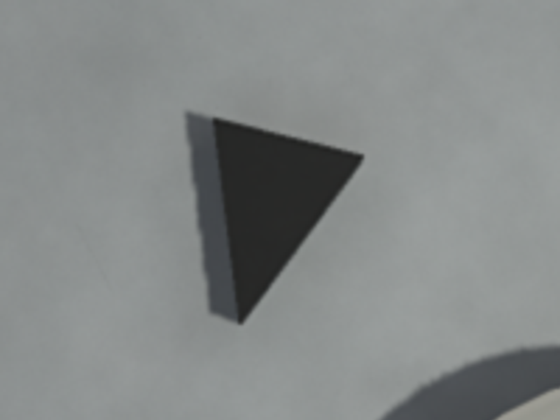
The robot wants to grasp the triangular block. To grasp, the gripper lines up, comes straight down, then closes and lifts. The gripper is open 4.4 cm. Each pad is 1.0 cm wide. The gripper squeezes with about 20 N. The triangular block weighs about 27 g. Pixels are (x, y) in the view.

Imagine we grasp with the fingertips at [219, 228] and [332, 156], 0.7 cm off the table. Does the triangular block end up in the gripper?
No
